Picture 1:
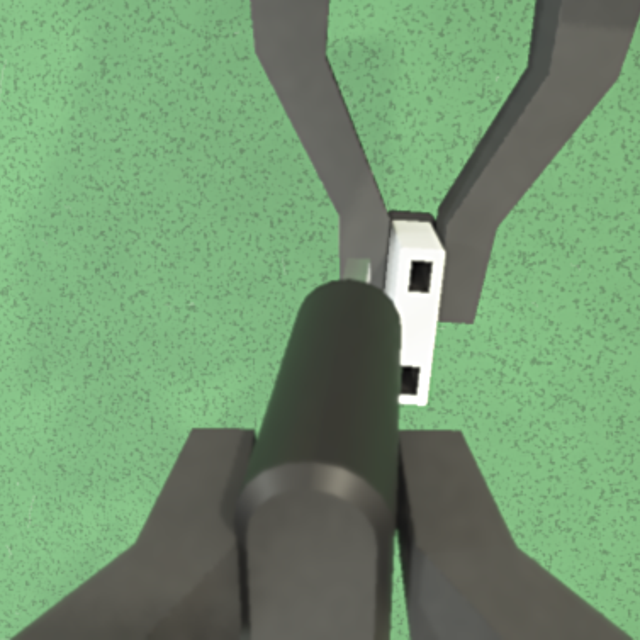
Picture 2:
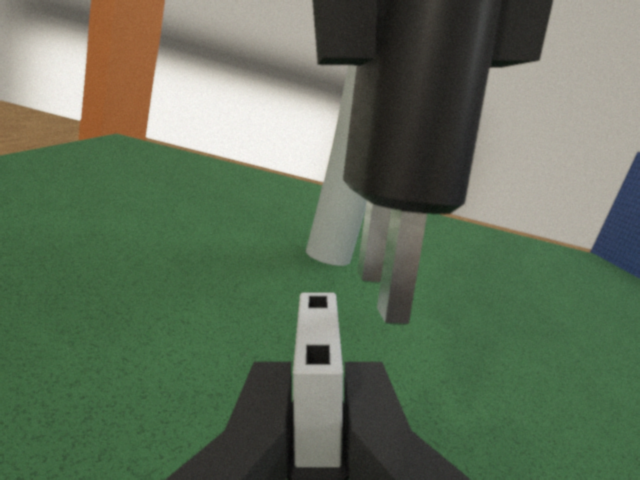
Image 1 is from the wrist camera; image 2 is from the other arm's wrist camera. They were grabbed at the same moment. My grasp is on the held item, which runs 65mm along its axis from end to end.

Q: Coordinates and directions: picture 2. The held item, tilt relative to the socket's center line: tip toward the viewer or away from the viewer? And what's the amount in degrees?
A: 6 deg toward
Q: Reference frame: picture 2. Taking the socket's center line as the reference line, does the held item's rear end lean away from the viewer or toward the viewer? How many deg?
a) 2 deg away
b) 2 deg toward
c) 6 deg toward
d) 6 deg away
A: d
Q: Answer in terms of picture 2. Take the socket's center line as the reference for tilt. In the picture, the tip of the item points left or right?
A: left
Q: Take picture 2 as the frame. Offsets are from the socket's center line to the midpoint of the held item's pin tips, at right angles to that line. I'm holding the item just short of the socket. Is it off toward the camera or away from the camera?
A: It's off toward the camera.
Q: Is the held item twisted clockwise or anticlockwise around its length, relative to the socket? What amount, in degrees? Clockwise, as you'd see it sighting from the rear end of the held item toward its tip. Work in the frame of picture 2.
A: 4 deg anticlockwise
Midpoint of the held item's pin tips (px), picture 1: [357, 328]
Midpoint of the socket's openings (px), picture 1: [414, 329]
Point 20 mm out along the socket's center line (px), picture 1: [428, 378]
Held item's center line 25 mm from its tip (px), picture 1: [345, 407]
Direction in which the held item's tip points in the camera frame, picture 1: [0.11, -0.36, 0.93]
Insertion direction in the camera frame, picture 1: [0.00, -0.28, 0.96]
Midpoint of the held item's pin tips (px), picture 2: [378, 296]
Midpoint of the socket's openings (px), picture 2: [318, 325]
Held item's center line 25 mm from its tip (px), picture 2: [397, 165]
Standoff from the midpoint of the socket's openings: 7.8 mm
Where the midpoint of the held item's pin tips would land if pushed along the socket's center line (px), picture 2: [377, 332]
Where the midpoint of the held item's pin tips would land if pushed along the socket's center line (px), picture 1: [355, 312]
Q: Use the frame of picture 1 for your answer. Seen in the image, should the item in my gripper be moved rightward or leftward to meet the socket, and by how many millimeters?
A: Rightward, 10.4 mm
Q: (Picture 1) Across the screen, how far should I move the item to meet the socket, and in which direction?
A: 10.4 mm to the right
